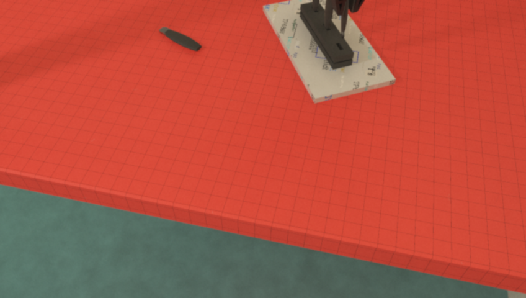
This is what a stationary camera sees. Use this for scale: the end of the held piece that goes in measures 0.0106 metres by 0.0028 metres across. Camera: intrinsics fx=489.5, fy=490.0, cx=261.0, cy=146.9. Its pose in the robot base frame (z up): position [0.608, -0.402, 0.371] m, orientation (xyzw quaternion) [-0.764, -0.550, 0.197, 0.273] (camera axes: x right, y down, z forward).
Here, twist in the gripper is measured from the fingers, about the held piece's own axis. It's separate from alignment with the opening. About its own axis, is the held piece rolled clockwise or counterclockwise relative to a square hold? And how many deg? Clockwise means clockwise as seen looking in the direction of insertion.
Unclear from this view: somewhere between 40 degrees clockwise and 2 degrees clockwise. I'd look again from closer, or from another side.

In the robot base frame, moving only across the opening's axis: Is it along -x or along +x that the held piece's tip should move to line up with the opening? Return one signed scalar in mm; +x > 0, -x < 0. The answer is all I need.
1.2

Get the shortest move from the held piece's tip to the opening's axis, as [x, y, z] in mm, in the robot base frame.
[1.2, -1.8, 0.0]

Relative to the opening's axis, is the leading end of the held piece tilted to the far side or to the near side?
Far side

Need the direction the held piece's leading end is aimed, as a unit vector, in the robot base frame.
[-0.13, 0.12, -0.98]

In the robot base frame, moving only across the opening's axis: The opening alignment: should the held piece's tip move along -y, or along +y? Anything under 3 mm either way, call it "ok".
ok

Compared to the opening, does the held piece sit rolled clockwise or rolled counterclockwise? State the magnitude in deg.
Unclear from this view: somewhere between 44 degrees clockwise and 6 degrees clockwise. A closer look or another angle would help.

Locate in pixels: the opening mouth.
x=339, y=46

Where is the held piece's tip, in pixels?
x=342, y=36

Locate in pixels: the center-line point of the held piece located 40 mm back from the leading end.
x=345, y=8

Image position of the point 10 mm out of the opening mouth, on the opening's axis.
x=340, y=39

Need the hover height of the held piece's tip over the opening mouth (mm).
12.5 mm

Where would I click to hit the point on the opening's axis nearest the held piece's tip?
x=341, y=37

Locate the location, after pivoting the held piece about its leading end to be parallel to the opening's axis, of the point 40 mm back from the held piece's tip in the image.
x=347, y=4
